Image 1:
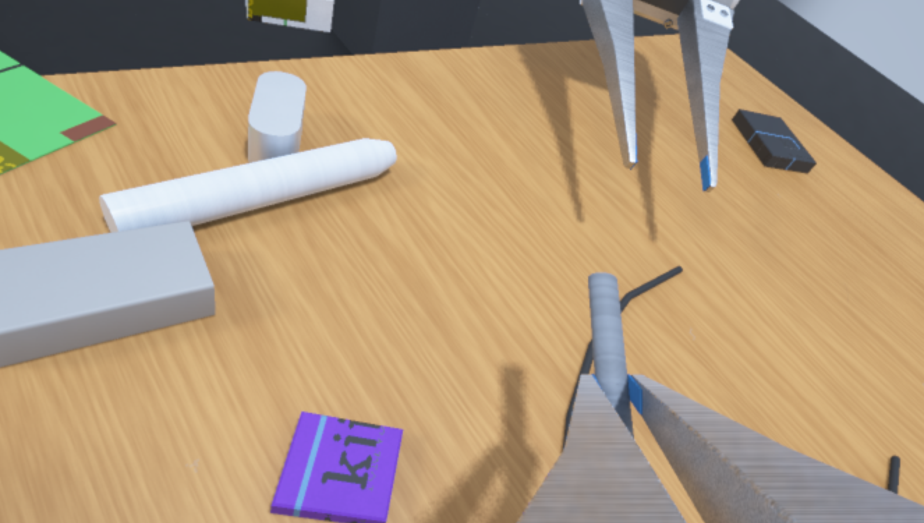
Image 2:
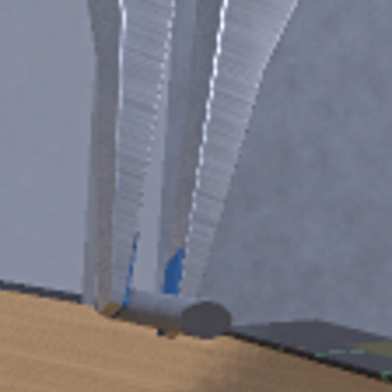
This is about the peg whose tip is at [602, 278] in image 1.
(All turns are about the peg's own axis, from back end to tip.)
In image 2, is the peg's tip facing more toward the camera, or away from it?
toward

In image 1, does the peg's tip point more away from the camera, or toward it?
away

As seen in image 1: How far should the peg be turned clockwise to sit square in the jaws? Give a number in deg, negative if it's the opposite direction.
-17
